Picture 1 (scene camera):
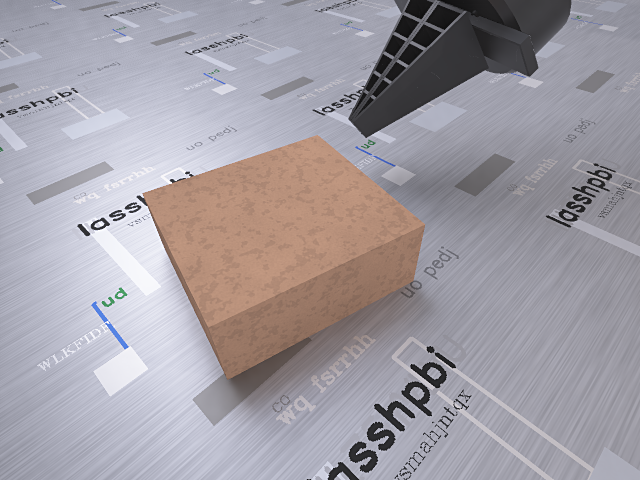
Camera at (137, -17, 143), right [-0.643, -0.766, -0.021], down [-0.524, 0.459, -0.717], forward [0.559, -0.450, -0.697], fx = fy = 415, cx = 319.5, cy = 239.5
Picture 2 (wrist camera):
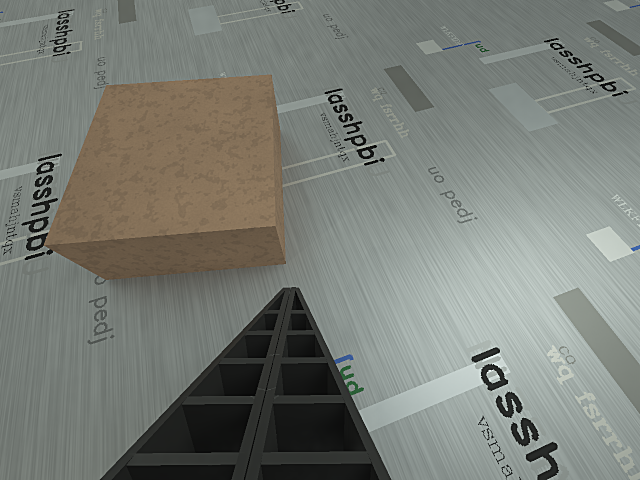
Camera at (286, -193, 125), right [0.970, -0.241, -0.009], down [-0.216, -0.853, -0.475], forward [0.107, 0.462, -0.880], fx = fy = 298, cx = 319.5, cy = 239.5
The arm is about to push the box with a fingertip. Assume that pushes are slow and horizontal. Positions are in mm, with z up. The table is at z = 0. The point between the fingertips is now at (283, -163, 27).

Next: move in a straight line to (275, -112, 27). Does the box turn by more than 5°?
Yes

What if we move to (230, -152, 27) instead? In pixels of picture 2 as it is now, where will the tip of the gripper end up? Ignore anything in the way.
(128, 311)

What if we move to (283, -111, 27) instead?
(267, 185)

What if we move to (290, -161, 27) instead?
(310, 295)
